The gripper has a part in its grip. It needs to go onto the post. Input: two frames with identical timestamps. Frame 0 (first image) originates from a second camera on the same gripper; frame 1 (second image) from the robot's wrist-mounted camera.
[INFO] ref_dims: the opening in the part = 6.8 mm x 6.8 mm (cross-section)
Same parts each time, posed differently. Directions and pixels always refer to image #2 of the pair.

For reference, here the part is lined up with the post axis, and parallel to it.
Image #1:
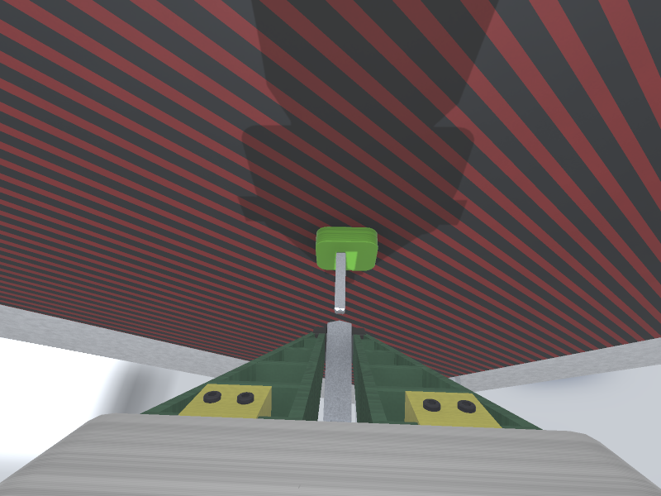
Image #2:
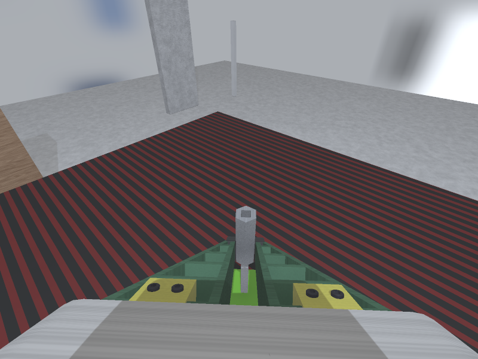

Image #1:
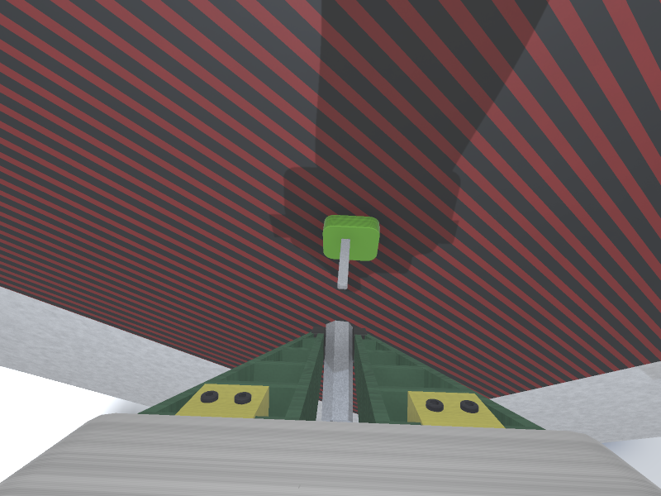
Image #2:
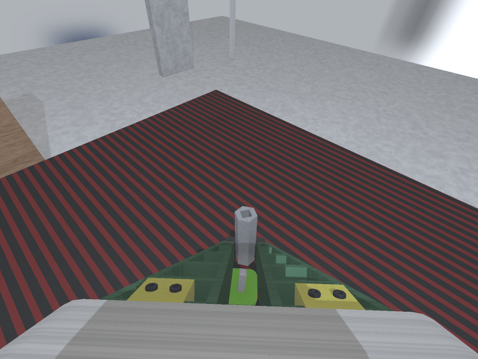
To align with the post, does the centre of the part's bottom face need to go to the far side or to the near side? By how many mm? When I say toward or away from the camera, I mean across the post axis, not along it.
Far side, 1.4 mm

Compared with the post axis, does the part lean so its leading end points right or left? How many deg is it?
Right, 3.4°

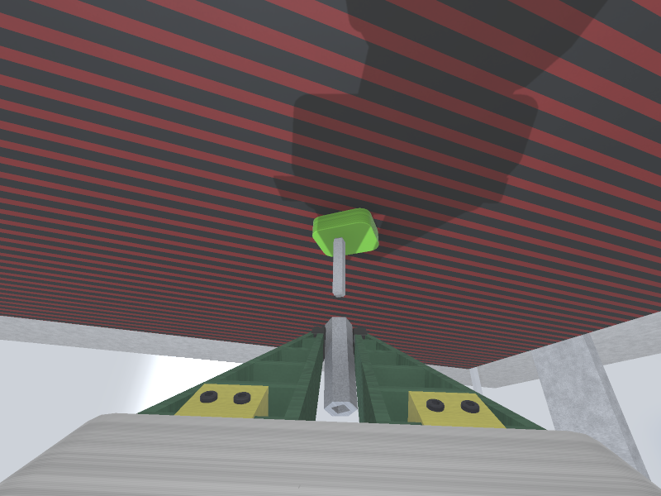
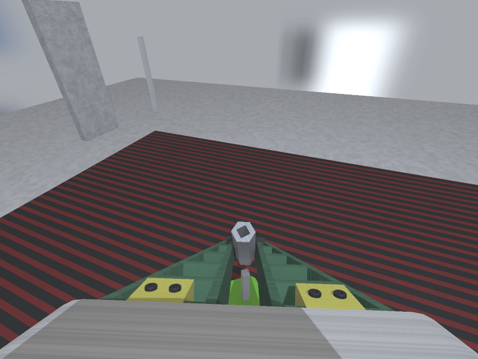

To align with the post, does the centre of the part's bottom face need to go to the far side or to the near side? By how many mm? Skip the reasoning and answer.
Near side, 1.9 mm

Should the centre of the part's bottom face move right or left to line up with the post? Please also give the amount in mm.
Left, 0.1 mm

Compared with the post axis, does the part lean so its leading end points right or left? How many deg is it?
Right, 1.8°
